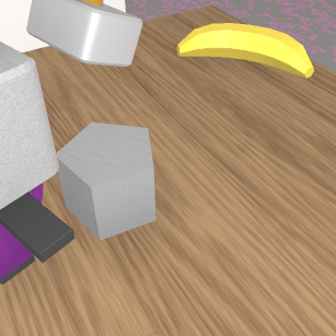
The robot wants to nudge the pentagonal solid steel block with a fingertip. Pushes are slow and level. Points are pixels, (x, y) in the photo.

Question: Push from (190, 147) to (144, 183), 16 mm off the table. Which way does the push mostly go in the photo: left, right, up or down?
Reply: left

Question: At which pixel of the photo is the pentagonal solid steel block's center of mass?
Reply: (111, 177)

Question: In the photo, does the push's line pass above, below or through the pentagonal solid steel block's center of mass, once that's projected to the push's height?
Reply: Below it

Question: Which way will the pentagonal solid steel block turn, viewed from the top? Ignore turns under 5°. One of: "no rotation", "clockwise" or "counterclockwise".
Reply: clockwise
